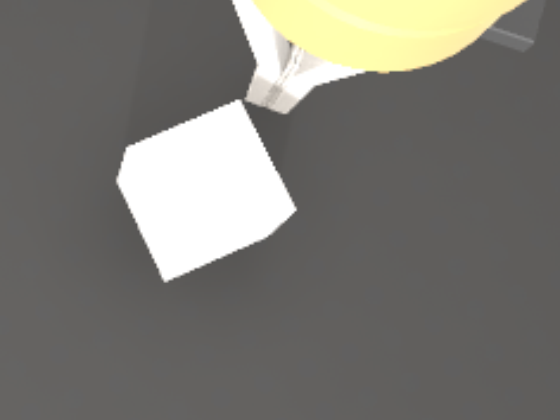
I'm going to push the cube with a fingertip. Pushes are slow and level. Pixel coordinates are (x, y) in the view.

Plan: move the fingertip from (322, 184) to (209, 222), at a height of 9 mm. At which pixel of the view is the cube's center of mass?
(200, 194)

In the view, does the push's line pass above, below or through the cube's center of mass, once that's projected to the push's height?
Below it

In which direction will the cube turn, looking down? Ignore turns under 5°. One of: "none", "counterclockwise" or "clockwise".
clockwise
